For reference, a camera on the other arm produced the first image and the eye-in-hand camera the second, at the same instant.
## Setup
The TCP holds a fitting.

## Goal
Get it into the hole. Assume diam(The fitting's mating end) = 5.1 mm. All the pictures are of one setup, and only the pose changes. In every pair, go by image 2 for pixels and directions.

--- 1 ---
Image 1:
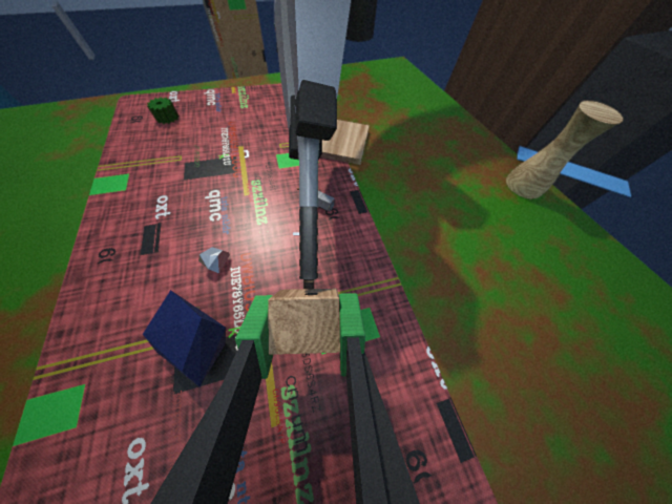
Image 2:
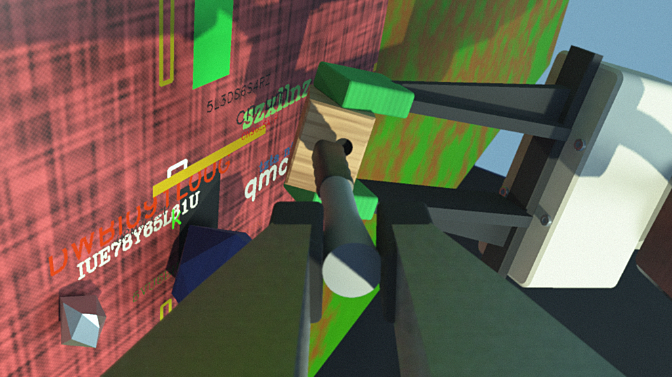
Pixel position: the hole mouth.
(343, 147)
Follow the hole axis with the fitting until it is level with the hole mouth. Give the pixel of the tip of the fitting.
(326, 147)

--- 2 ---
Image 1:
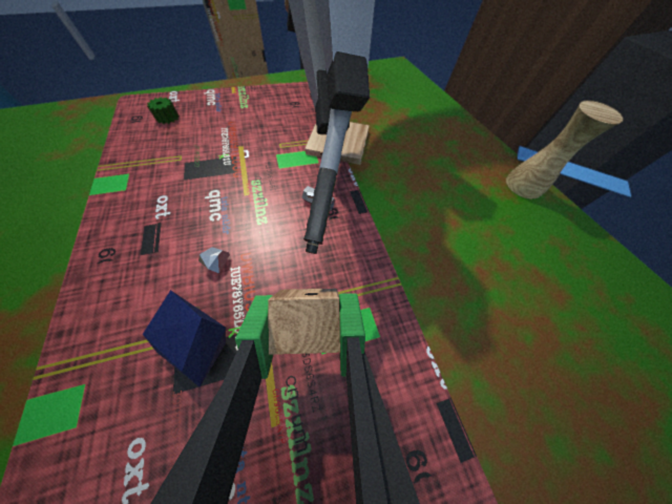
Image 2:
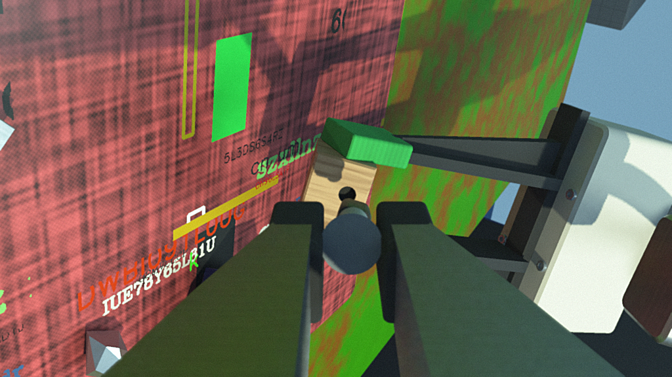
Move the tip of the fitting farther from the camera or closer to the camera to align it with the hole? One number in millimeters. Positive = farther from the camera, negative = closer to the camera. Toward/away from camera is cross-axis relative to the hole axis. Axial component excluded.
-0.5
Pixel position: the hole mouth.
(347, 194)
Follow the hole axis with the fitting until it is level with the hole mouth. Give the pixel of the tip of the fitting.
(351, 195)
